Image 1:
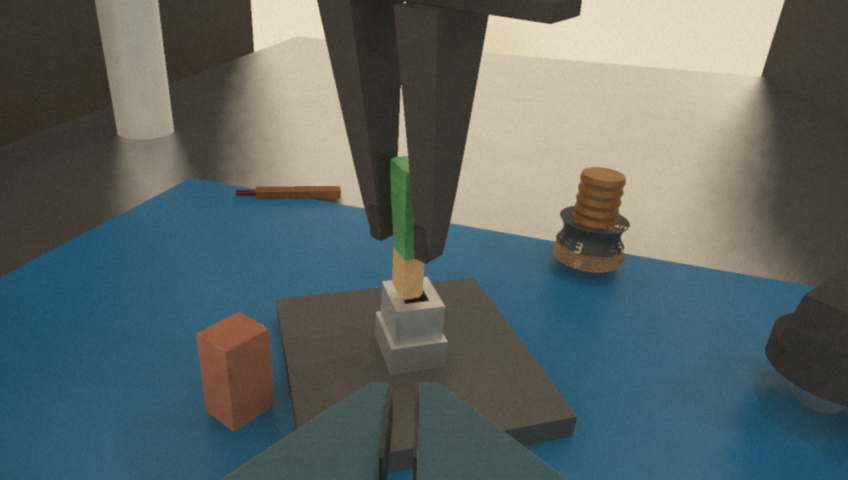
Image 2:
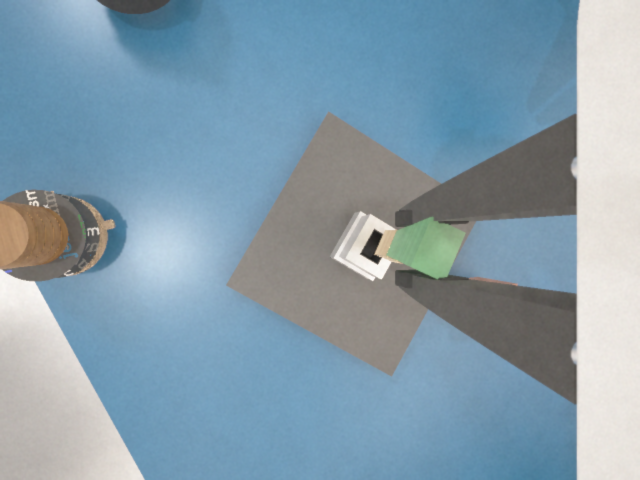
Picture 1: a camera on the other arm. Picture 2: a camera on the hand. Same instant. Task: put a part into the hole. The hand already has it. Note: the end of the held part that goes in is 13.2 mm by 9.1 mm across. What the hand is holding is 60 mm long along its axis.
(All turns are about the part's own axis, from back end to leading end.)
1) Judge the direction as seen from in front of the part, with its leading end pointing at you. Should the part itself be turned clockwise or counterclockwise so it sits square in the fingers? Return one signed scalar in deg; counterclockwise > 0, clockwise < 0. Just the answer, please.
-24

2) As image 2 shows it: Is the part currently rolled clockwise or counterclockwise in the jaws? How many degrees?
Clockwise, 24°

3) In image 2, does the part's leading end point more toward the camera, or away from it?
Away

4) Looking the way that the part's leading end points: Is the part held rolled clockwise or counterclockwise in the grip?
Clockwise
